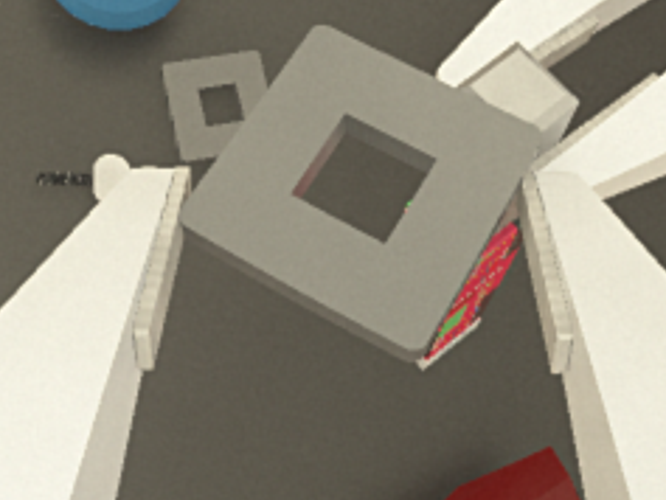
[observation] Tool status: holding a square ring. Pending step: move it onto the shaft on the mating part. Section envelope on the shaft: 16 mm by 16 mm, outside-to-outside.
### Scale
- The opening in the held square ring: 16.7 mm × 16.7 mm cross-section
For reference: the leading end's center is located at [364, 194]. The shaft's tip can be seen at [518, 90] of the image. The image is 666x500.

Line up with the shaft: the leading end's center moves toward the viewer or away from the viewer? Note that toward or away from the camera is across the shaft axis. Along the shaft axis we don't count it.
Away
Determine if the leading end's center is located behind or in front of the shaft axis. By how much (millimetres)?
28 mm in front
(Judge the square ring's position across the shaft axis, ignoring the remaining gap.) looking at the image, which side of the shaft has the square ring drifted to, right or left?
left
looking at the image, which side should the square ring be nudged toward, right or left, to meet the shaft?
right
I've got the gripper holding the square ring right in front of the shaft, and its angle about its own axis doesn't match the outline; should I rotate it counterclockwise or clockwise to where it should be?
Rotate it 20° clockwise.
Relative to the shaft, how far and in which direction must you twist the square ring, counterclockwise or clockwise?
Twist it 20° clockwise.
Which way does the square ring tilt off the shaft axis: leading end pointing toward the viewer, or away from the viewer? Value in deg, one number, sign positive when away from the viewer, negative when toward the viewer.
-1
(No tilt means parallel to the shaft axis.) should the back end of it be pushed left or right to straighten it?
right
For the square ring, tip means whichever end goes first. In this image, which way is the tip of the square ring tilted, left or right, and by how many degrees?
Right, 3 degrees
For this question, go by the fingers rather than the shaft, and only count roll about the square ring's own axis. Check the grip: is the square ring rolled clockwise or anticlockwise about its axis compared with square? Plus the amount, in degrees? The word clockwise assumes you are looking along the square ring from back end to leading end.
30° clockwise
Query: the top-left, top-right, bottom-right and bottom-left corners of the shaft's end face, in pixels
[469, 85], [518, 48], [565, 94], [517, 133]
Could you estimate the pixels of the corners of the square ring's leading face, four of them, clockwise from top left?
[318, 42], [540, 149], [417, 367], [178, 235]
